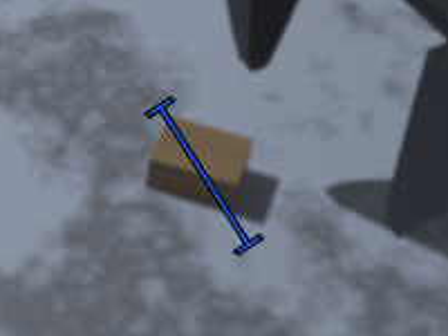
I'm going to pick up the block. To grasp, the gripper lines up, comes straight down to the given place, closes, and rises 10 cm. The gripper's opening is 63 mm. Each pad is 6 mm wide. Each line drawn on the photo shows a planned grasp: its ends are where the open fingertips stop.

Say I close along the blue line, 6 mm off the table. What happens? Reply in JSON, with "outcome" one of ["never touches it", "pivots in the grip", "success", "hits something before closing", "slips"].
{"outcome": "success"}
